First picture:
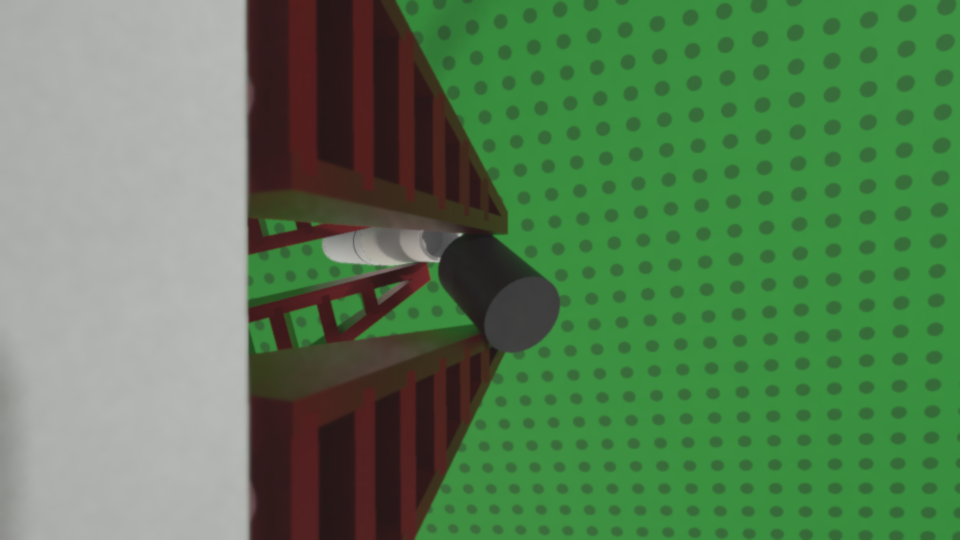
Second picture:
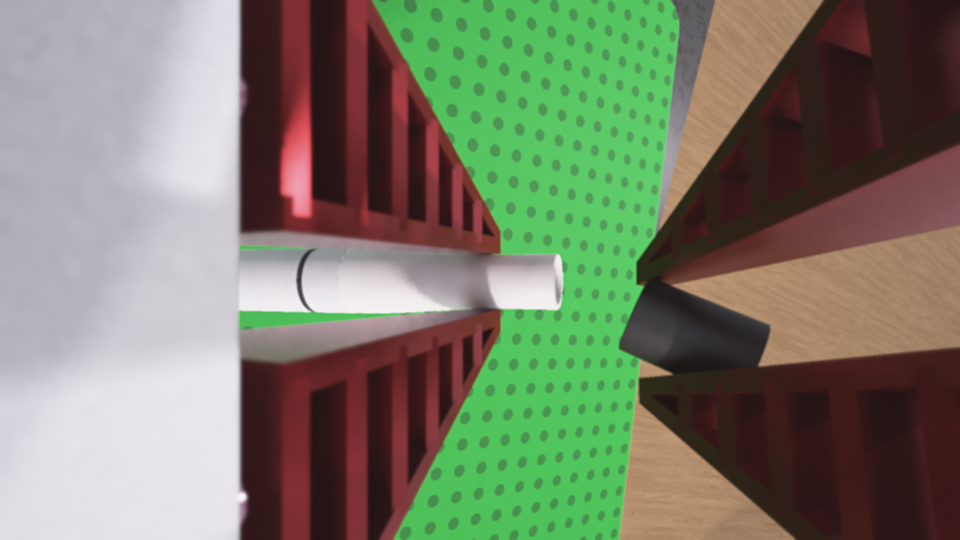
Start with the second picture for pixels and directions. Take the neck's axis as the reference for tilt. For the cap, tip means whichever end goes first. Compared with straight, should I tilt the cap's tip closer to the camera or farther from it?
Closer to the camera.

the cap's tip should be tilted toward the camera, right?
yes

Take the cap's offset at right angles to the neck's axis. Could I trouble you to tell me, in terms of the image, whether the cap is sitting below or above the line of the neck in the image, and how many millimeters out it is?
Below, 6.3 mm

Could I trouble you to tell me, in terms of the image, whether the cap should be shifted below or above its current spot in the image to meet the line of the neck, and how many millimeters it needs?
Above, 6.3 mm

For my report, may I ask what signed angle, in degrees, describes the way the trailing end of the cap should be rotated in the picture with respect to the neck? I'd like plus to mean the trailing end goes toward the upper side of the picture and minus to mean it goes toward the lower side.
+23°

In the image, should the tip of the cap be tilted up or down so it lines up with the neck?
down

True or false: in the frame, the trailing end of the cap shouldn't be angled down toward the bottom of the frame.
True
